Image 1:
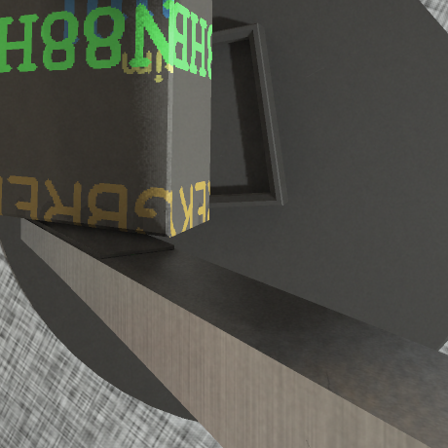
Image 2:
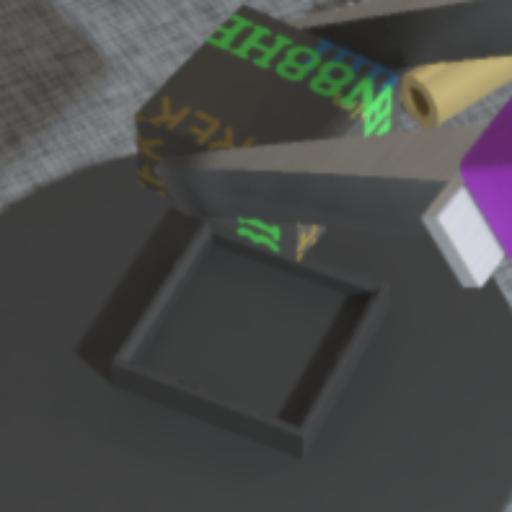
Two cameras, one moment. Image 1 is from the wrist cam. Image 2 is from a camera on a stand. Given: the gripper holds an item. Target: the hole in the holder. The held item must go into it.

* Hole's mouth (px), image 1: (180, 123)
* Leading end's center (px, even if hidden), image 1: (112, 109)
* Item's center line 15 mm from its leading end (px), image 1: (85, 106)
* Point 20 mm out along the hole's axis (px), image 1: (162, 124)
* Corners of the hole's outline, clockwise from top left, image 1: (105, 63), (247, 35), (269, 194), (121, 201)
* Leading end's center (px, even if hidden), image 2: (268, 166)
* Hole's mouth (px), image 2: (252, 322)
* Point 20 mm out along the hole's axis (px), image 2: (251, 280)
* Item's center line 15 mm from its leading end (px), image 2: (269, 128)
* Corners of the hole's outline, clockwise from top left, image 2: (211, 228), (373, 288), (296, 421), (128, 356)
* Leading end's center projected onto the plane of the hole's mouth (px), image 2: (269, 316)
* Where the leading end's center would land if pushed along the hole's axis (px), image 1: (189, 110)
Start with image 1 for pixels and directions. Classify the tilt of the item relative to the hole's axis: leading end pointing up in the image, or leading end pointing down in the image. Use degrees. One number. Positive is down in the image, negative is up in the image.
+2
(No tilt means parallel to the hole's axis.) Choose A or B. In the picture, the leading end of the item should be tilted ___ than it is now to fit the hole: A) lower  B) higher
B
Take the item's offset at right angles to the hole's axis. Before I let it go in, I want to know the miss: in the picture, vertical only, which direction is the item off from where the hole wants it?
Up
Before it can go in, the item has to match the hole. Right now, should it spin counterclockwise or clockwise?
counterclockwise
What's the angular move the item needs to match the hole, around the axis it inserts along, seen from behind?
8 degrees counterclockwise
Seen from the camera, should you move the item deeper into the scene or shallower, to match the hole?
Deeper
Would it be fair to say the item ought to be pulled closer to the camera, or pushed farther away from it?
pushed
